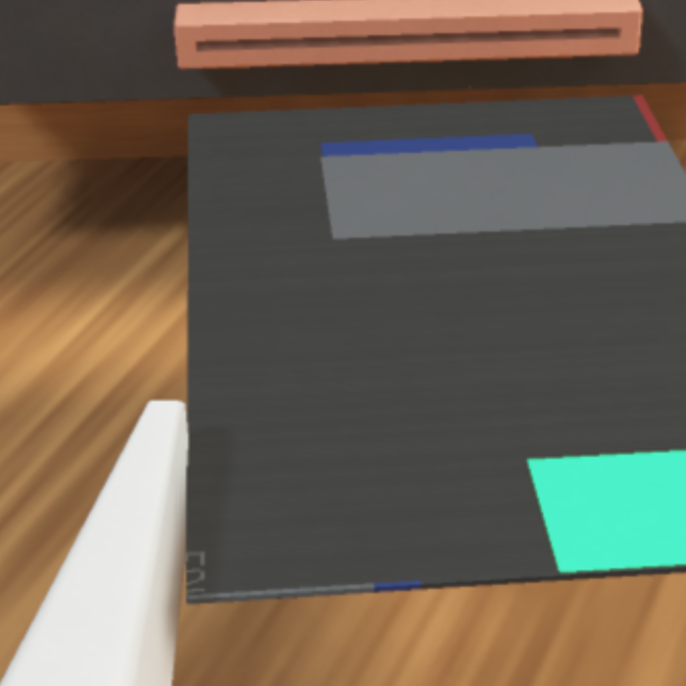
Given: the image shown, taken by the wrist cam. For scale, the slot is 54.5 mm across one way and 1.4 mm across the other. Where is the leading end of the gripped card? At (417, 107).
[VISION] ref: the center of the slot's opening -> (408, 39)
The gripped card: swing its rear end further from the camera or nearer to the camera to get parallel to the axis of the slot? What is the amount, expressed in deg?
further, 2 degrees
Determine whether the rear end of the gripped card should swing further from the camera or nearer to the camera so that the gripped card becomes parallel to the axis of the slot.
further
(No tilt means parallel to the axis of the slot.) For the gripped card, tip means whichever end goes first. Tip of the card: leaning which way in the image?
Left
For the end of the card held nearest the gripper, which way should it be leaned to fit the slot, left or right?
left
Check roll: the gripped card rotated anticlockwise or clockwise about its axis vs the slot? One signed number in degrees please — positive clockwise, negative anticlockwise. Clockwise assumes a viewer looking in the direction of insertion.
1
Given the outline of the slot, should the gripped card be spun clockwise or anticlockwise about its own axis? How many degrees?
anticlockwise, 1 degree
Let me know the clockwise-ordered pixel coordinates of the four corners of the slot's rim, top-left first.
(202, 40), (614, 27), (614, 38), (203, 51)
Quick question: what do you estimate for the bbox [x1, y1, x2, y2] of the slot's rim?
[202, 27, 614, 51]
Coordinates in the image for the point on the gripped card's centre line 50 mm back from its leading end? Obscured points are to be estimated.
(478, 328)
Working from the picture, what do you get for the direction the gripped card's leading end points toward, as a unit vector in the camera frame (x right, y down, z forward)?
[-0.09, -0.57, 0.81]
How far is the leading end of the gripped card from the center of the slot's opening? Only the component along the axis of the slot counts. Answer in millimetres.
19.0 mm
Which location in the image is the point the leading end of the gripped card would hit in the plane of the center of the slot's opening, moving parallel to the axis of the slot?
(409, 39)
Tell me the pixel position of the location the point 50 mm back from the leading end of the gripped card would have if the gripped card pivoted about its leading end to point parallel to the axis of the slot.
(445, 351)
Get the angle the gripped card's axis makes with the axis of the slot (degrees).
4 degrees
